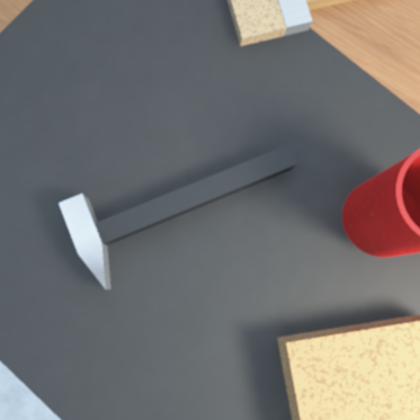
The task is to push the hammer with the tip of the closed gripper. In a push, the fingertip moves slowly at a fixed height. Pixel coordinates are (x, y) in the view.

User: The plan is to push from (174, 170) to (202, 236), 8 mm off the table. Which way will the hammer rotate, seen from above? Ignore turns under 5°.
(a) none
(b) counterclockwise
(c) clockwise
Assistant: c
